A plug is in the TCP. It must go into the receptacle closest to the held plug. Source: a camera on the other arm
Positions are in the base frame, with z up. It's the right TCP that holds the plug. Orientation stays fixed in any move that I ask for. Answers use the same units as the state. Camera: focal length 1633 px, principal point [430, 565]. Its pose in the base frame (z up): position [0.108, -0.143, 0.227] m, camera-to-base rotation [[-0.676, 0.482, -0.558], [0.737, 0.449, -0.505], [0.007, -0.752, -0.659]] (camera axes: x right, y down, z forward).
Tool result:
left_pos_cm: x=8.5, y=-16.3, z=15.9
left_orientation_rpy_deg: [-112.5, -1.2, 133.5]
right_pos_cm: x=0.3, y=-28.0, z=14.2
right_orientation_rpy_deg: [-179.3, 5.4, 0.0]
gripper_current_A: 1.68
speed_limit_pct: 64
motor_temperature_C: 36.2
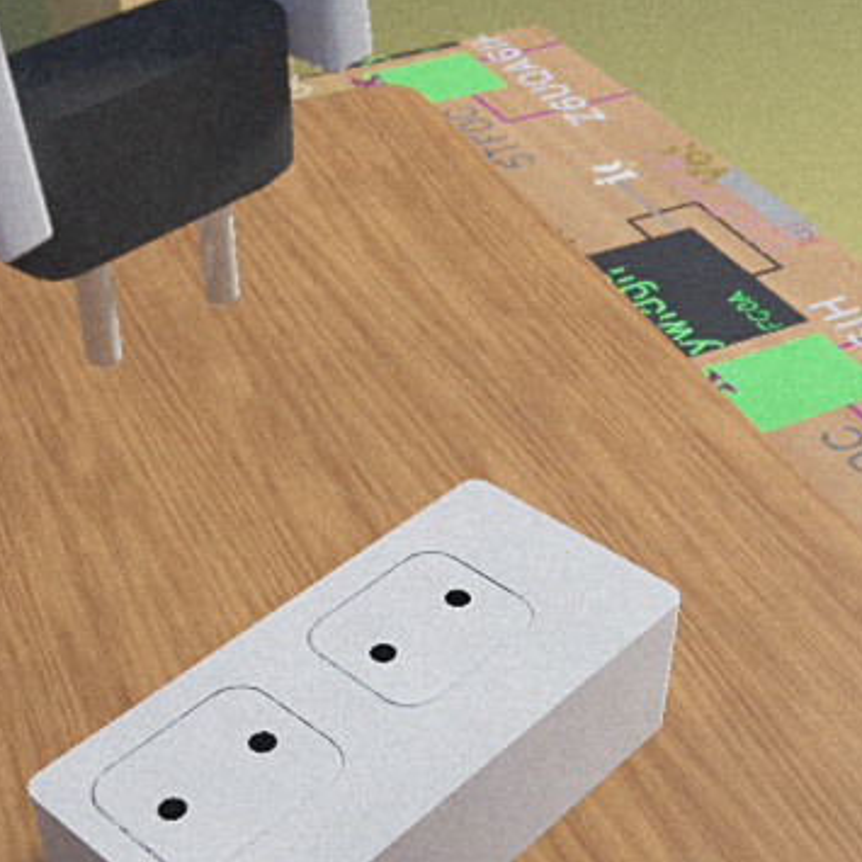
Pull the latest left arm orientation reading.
[-112.5, -1.2, 133.5]
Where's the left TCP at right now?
x=8.5, y=-16.3, z=15.9
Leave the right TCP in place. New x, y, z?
x=0.3, y=-28.0, z=14.2
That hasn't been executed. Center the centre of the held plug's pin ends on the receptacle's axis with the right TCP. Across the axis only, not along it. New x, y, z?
x=0.3, y=-28.0, z=14.2
